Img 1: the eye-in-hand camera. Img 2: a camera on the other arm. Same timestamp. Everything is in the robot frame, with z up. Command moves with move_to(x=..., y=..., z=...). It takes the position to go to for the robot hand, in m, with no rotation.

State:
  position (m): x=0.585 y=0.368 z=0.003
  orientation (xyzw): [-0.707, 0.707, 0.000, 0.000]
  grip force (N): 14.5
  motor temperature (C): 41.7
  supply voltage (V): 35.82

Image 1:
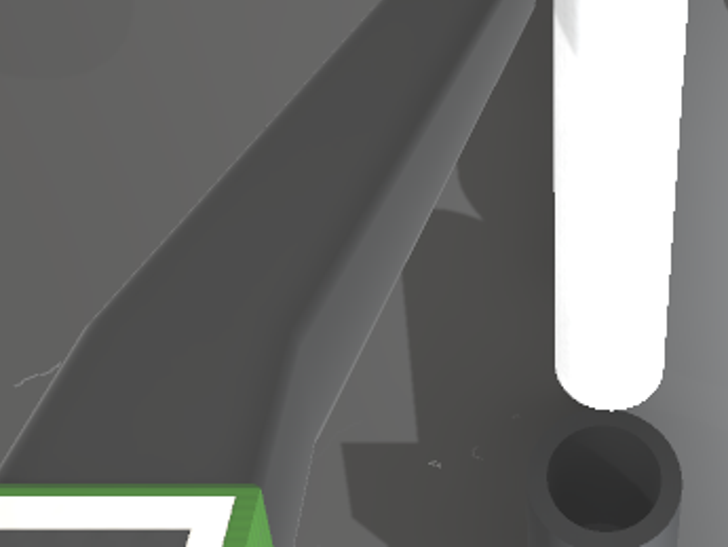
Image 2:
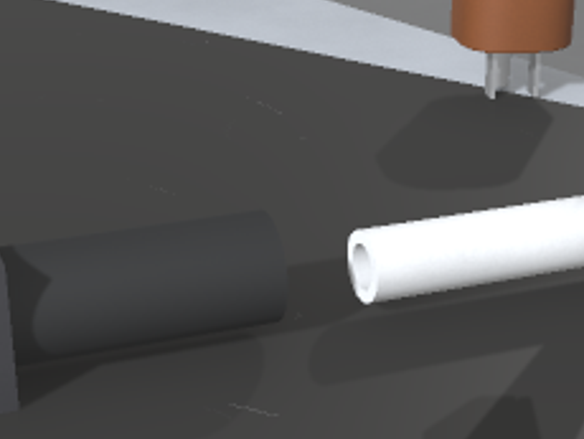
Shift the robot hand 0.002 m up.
move_to(x=0.585, y=0.368, z=0.005)
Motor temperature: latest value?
41.7 C
